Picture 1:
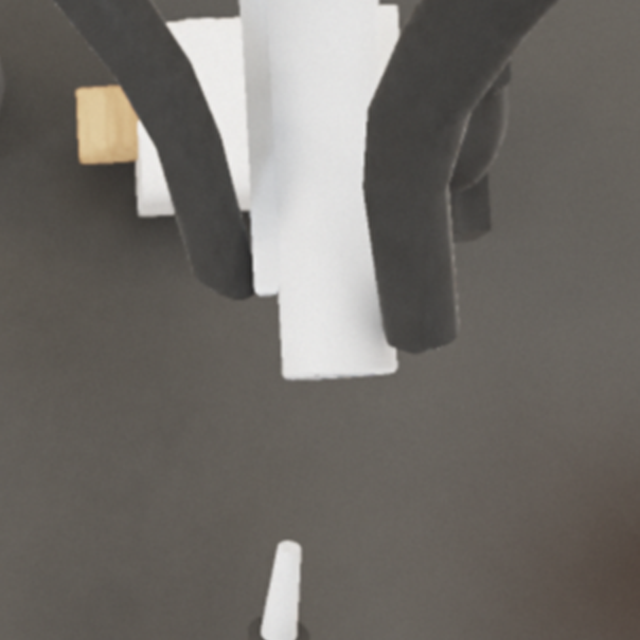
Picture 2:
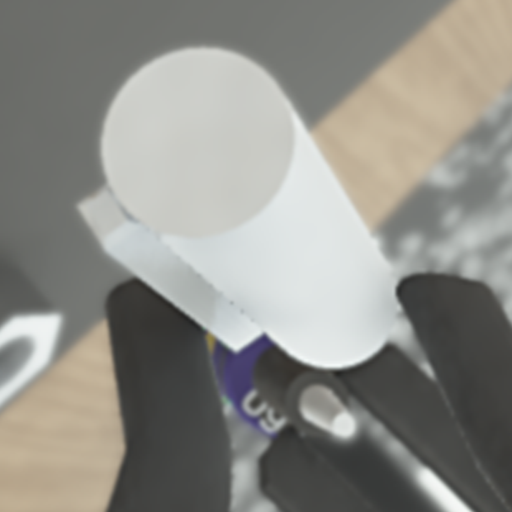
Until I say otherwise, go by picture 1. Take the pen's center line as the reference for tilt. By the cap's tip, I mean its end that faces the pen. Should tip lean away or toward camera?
away

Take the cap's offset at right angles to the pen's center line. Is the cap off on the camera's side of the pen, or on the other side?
the other side

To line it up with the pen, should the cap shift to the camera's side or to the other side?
the camera's side

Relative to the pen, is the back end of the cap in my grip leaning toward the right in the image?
No

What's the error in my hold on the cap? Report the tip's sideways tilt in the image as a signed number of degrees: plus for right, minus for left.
10°

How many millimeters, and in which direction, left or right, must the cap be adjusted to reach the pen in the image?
2.5 mm, left

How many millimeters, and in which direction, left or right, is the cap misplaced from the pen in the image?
2.5 mm, right

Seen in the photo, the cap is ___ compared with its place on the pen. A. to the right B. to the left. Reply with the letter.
A
